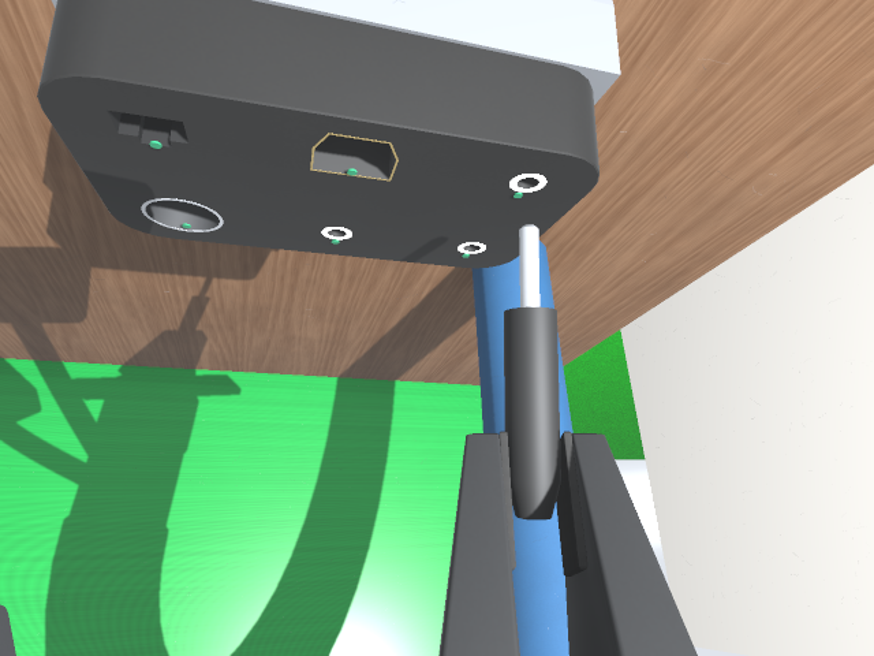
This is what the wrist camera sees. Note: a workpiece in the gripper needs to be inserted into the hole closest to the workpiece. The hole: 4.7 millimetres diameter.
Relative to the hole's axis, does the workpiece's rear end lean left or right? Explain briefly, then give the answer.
Tip at [528, 226]
50 mm back along its center line: [532, 472]
If it were straight, that would be at [539, 474]
The difference has a component of 7.3 px left
At about 5.3 px/mm, that's 7.3 / 5.3 = 1.4 mm
Its rear end leans asin(1.4 / 50) = 2° that way, so its tip points right
Answer: Left

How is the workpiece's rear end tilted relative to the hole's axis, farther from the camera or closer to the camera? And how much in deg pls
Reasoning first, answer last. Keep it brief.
If it were straight, the workpiece would be seen about 65° from end-on
It's seen about 72° from end-on
Its rear end leans 72 - 65 = 7° farther from the camera, so its tip points closer to the camera
Answer: 7° farther

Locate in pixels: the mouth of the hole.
[527, 183]

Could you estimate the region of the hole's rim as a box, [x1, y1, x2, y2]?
[516, 177, 539, 188]

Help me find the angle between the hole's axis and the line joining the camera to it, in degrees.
61

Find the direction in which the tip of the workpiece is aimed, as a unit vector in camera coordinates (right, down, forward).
[0.01, -0.99, 0.14]

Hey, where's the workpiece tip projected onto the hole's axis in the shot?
[529, 224]

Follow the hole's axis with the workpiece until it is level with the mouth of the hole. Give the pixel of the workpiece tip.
[526, 185]
